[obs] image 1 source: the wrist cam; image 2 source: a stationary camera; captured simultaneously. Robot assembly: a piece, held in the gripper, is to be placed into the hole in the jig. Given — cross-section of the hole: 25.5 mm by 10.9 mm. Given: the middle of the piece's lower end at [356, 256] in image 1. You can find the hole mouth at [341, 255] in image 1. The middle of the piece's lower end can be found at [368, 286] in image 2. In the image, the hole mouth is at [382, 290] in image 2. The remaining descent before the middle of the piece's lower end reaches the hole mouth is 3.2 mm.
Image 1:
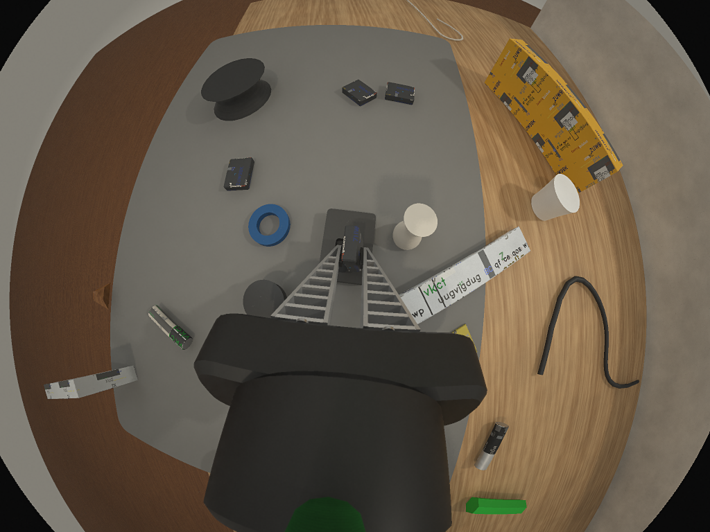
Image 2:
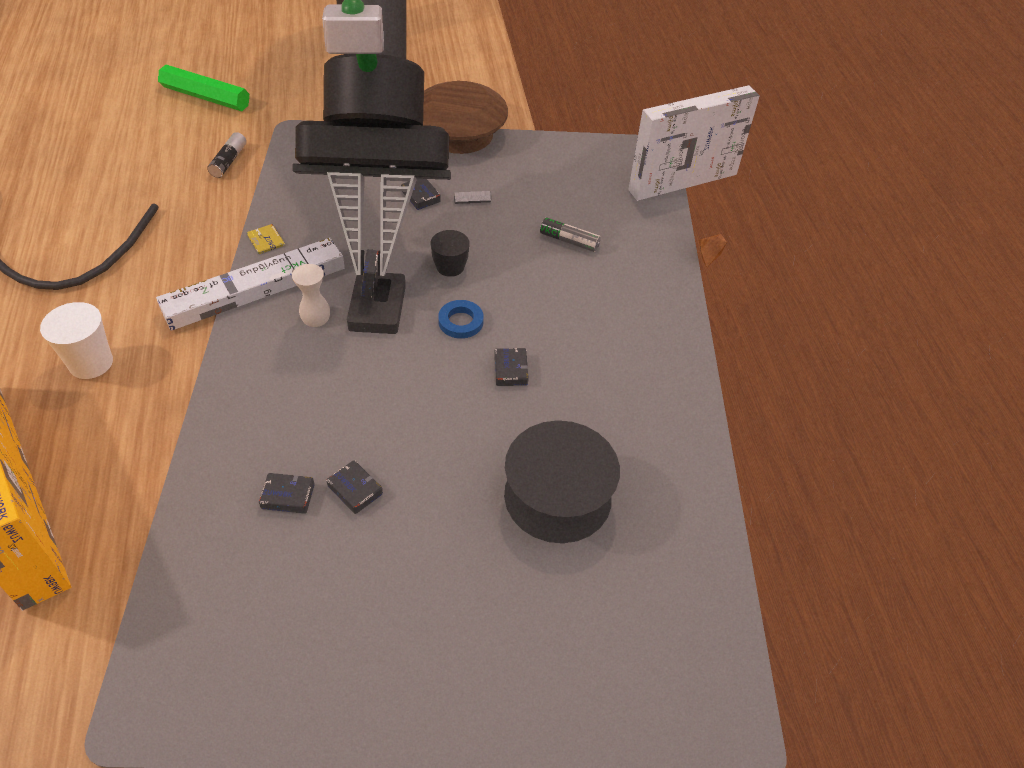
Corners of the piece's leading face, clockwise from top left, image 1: [352, 242], [362, 242], [359, 271], [350, 270]
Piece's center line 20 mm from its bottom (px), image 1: [352, 247]
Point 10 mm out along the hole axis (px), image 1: [340, 252]
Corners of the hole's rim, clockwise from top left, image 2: [377, 278], [391, 279], [387, 302], [373, 301]
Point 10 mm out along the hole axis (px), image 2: [381, 280]
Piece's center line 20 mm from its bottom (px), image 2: [370, 269]
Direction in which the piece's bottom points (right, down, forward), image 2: [-0.21, 0.54, 0.81]
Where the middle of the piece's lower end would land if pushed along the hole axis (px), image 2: [368, 289]
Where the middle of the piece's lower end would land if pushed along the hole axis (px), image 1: [356, 257]
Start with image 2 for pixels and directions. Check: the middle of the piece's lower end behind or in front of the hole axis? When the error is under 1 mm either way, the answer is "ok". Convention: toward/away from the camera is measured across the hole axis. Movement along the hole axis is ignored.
Behind
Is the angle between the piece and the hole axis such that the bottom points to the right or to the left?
Left
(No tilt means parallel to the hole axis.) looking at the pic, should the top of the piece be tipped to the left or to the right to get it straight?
left
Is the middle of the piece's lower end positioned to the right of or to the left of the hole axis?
Left
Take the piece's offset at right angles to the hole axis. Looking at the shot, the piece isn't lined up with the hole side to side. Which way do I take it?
Right
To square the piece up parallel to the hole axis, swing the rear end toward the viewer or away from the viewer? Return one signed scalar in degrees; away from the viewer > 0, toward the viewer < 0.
+7
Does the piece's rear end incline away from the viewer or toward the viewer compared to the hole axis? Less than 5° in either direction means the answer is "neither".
Toward
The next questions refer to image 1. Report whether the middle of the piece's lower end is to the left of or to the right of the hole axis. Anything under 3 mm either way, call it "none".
Right
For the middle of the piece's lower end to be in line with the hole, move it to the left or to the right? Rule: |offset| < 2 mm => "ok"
Left
